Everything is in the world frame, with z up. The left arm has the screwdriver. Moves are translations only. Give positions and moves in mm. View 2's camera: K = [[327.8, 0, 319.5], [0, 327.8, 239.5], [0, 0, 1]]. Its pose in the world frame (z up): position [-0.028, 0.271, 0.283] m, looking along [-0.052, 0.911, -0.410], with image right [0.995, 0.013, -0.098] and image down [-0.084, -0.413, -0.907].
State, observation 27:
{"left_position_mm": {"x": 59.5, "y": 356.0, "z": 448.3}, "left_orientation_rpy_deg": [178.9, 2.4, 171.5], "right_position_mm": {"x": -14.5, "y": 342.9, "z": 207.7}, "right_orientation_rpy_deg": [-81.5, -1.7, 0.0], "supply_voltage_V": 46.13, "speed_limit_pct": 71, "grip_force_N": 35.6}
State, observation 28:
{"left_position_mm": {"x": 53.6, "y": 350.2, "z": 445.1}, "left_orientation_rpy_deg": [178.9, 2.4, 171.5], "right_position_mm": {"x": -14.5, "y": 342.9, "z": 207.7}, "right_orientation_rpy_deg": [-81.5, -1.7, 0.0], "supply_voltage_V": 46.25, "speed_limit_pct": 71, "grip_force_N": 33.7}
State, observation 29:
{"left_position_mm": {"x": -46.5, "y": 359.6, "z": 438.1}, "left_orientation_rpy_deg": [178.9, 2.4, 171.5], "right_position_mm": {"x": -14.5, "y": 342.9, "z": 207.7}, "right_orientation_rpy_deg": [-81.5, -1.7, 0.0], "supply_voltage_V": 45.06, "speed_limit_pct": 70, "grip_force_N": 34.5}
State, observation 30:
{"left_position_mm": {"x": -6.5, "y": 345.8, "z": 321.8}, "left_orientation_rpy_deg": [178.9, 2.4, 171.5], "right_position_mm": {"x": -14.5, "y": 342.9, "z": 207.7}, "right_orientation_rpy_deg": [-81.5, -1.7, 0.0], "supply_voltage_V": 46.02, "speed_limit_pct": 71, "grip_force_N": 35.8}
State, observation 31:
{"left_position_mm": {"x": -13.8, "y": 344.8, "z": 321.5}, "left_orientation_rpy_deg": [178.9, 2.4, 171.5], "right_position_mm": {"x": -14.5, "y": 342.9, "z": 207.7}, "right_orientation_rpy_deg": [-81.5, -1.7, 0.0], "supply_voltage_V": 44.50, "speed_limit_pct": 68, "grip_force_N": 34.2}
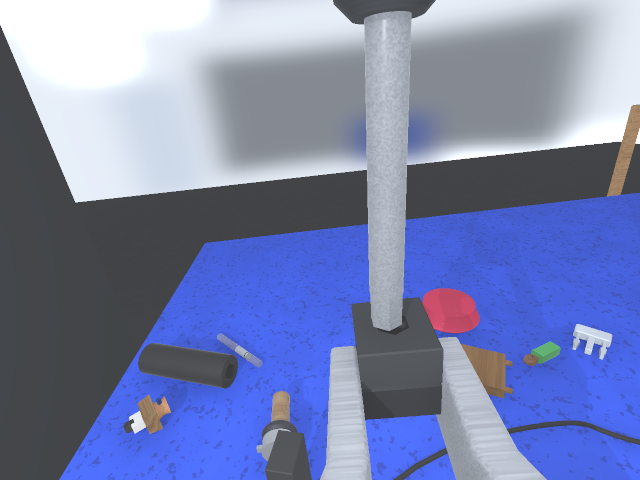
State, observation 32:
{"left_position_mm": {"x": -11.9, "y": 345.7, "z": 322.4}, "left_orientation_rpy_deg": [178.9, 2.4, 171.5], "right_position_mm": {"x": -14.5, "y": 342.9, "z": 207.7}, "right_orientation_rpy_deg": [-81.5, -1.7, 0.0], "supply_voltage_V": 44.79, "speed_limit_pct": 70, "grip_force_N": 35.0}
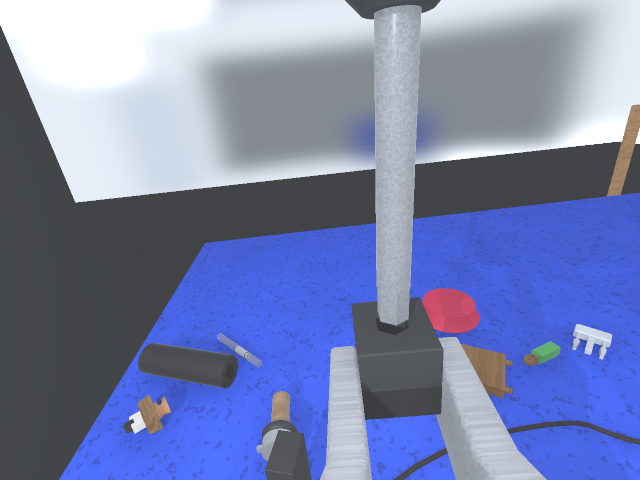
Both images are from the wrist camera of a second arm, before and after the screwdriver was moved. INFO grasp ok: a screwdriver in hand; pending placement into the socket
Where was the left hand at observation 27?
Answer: {"x": 59.5, "y": 356.0, "z": 448.3}

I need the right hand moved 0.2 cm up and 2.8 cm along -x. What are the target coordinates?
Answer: {"x": -42.5, "y": 342.9, "z": 209.7}
